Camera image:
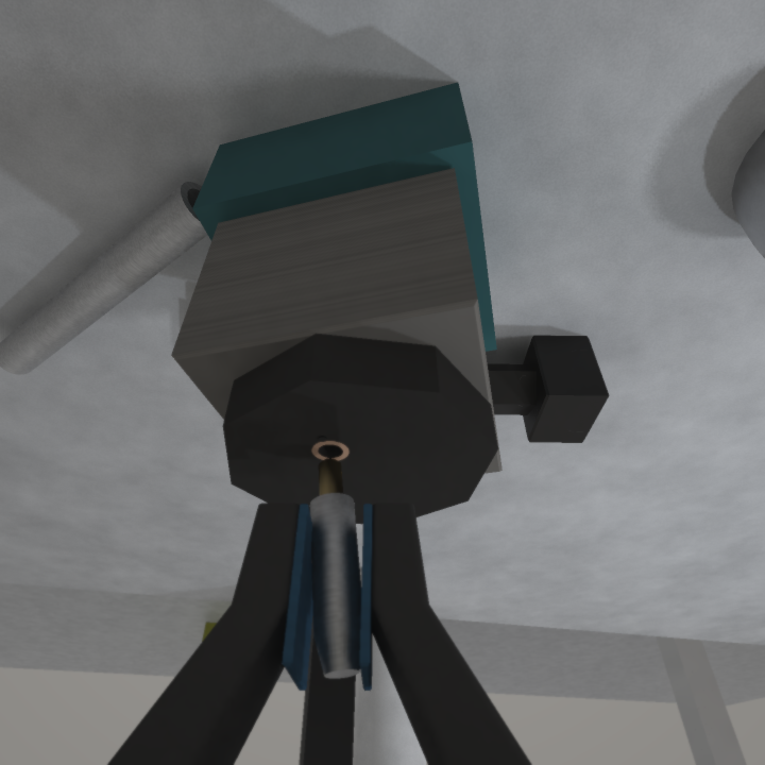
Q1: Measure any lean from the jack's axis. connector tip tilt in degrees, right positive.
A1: -6.5
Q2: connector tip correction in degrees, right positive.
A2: 6.5
